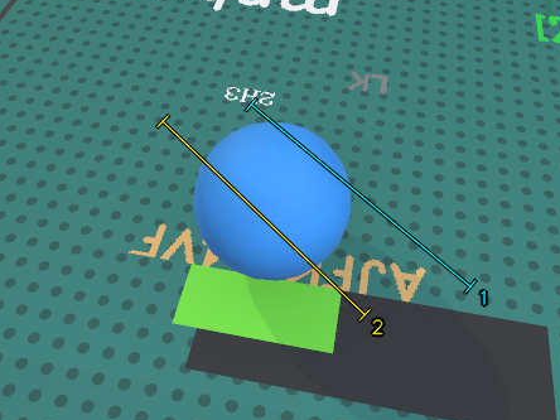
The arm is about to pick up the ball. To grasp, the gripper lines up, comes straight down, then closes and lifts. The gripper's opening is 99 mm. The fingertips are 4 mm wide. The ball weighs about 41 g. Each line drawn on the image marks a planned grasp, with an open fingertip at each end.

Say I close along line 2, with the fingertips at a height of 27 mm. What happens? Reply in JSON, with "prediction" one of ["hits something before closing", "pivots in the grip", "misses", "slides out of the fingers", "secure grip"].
{"prediction": "secure grip"}
